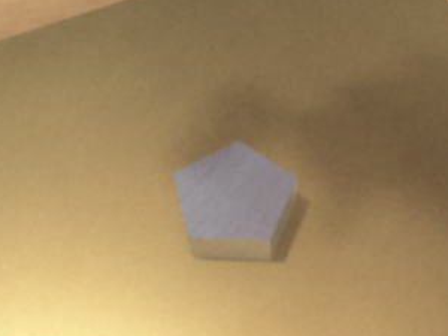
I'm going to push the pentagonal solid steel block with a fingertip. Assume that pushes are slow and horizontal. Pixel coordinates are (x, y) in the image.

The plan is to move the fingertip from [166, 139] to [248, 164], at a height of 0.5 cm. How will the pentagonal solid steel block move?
It slides, and turns clockwise by about 30° (seen from above).

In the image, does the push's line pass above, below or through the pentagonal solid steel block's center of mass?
Above it

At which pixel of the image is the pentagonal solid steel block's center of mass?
[234, 203]
